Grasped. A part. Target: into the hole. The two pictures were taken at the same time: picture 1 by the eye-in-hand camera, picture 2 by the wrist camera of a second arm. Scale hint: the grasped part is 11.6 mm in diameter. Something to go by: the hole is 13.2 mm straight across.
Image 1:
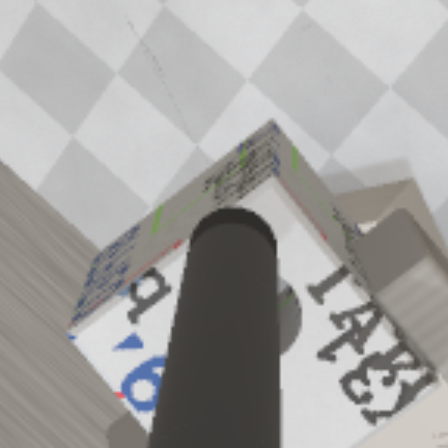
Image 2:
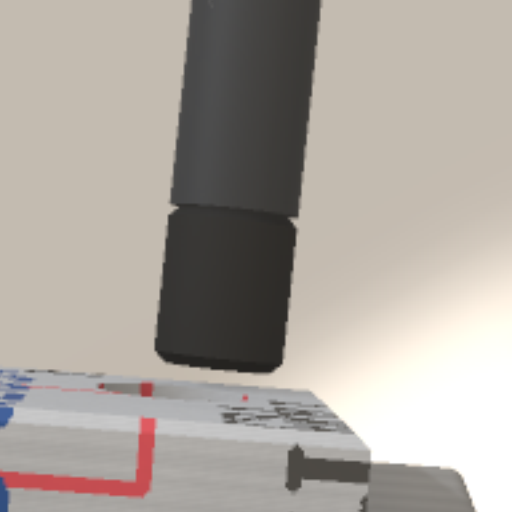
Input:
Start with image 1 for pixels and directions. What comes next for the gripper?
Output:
Tilt the part's tail end 2.5° down in the image, pivoting on its leading end. Shift the part 2.6 mm right and 9.6 mm down in the image. Then push it straight in.
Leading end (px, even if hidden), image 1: (233, 249)
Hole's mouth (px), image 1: (252, 316)
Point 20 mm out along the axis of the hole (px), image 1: (250, 358)
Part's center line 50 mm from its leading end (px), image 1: (225, 334)
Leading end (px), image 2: (217, 367)
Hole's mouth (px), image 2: (173, 392)
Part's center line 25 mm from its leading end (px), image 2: (247, 88)
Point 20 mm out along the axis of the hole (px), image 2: (192, 153)
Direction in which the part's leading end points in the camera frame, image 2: [-0.11, 0.99, -0.01]
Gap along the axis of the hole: 1.7 mm
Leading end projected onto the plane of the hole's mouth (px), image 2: (215, 386)
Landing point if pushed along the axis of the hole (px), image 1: (233, 246)
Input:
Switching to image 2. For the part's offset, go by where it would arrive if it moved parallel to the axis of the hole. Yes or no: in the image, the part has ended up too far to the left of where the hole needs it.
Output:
No
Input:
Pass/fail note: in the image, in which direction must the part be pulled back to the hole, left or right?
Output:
Left
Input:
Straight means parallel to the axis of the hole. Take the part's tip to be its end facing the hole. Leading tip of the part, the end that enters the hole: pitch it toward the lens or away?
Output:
Away
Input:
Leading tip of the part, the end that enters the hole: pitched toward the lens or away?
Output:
Toward the lens
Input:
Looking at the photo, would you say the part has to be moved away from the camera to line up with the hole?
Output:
No
